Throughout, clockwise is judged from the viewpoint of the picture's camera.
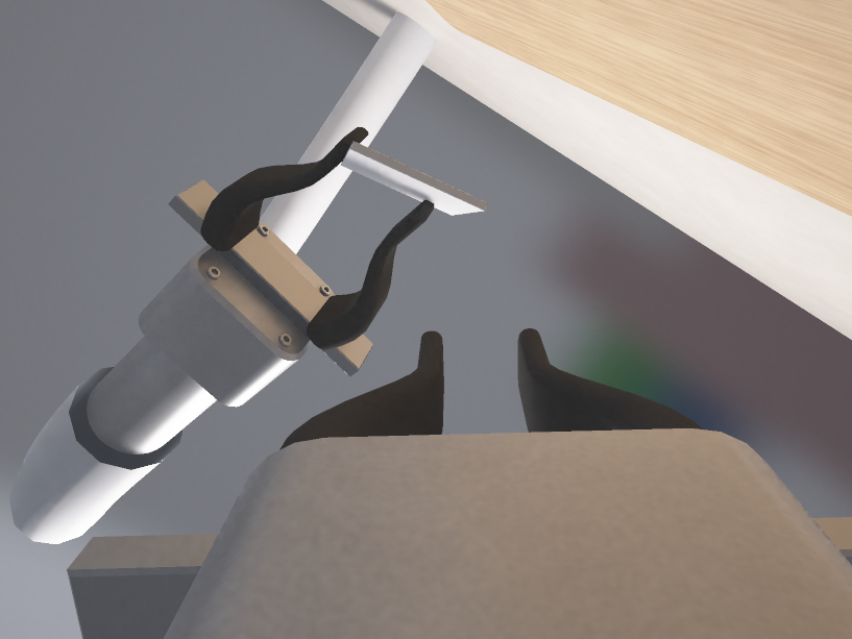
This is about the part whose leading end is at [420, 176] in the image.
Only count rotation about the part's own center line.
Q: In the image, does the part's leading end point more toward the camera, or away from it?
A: Toward

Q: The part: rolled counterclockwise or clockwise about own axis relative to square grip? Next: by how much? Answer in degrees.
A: 22.6° counterclockwise
